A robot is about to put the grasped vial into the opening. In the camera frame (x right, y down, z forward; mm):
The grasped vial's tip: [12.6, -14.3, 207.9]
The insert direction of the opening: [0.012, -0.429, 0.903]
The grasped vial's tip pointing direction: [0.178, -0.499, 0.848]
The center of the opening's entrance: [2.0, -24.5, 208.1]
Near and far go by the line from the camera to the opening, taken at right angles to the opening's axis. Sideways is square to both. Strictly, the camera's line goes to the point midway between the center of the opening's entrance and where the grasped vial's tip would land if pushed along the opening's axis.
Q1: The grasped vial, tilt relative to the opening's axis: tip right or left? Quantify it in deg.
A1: Right, 10 degrees

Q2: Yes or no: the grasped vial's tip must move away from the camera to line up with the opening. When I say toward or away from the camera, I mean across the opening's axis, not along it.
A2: No

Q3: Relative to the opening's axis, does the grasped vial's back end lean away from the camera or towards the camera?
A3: Away

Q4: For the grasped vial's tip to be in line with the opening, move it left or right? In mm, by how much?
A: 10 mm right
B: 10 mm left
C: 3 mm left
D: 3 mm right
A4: B
